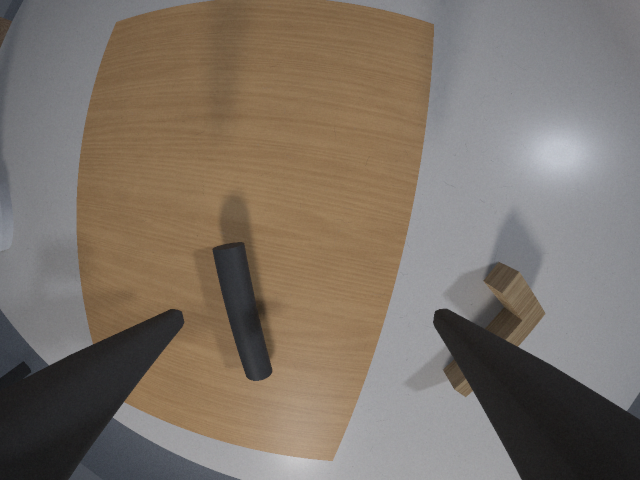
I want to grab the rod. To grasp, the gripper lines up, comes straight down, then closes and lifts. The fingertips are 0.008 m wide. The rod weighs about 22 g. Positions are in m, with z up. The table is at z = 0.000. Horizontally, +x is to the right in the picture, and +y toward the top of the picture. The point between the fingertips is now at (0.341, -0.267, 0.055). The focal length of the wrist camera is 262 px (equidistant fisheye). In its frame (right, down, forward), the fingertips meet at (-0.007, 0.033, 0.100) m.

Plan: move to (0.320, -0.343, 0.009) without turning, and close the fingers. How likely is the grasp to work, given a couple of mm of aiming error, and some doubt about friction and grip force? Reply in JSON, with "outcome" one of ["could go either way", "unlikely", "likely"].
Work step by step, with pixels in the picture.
Open fingertips: (209, 376) and (358, 383)
Their height above the table: 0.009 m
Way in: clear.
Between the pads: nothing. They close 0.005 m to the side of it.
Answer: {"outcome": "unlikely"}

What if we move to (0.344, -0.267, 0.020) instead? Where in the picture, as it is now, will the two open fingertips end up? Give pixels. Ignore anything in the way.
(217, 288) and (413, 286)
